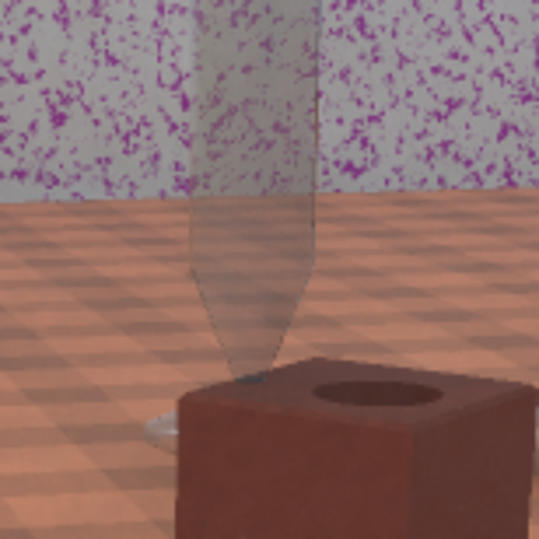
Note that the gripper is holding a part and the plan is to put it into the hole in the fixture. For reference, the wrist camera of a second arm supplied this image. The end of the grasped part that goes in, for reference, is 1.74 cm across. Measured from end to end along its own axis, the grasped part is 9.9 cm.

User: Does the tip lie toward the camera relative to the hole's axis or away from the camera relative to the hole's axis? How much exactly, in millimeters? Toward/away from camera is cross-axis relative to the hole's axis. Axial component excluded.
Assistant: Hard to tell from this view: probably between 1 mm away and 11 mm away. A closer look or another angle would help.
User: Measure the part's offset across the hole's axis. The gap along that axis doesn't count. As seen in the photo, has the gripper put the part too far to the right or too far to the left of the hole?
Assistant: It has put it too far to the left.
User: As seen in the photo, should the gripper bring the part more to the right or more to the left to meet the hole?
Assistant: It should bring it more to the right.
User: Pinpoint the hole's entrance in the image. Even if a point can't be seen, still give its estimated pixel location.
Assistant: (377, 393)
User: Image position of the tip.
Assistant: (249, 380)
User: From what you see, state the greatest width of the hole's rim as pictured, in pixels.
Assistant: 132 px
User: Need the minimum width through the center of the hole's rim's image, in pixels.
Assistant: 26 px
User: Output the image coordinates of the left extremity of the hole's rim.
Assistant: (311, 392)
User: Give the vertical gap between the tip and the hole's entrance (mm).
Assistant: 0 mm
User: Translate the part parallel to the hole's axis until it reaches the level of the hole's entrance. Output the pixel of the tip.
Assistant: (249, 381)
